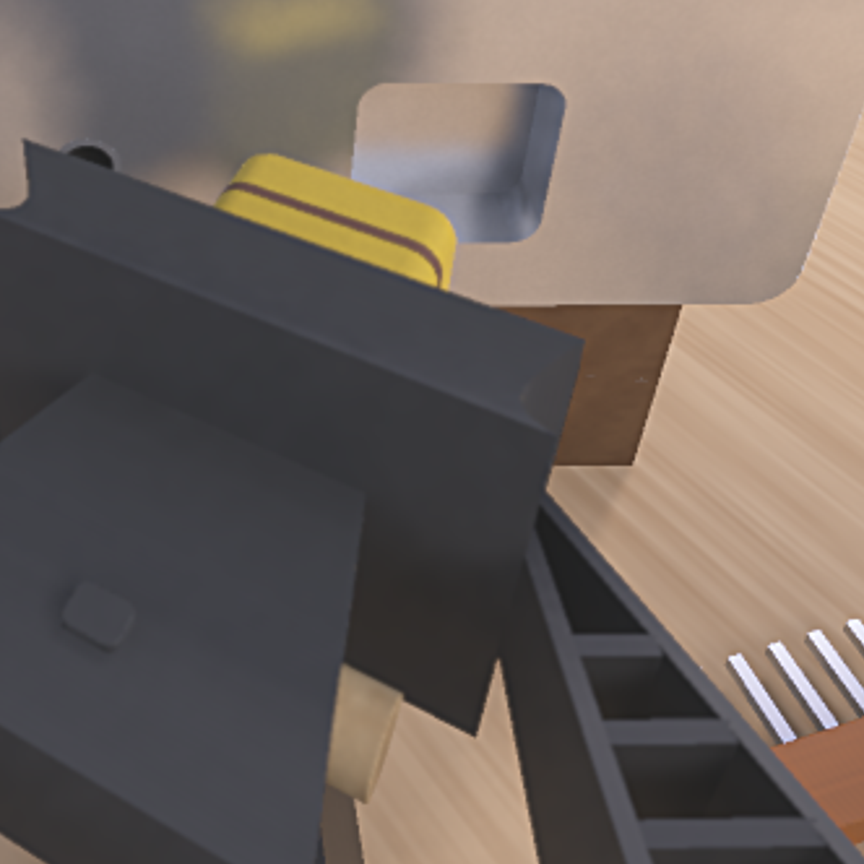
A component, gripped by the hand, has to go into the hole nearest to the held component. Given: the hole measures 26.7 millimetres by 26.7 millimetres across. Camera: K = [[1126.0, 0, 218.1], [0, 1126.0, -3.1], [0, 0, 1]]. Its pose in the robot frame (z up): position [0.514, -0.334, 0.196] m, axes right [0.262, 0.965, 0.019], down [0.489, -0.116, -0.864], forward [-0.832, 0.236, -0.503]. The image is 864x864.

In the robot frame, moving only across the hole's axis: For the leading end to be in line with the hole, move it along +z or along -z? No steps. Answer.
+z
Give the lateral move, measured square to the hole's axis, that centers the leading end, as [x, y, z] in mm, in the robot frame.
[3.9, 15.7, 1.9]
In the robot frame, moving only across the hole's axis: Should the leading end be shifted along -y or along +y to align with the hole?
+y
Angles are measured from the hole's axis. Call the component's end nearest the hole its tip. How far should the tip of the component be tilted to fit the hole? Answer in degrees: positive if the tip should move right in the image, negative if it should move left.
-28°
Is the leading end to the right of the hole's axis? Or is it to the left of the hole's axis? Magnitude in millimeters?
16 mm left
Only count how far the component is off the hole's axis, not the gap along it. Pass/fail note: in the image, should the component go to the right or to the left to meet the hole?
To the right
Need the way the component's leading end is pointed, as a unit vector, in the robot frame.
[-0.74, 0.67, 0.04]
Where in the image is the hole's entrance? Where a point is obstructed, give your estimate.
(452, 166)
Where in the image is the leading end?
(343, 258)
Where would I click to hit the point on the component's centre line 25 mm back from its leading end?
(255, 413)
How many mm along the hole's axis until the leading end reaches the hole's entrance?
15 mm
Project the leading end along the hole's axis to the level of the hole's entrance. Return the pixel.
(330, 177)
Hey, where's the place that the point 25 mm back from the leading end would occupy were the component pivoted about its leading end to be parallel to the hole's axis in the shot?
(372, 430)
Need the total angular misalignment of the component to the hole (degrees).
28
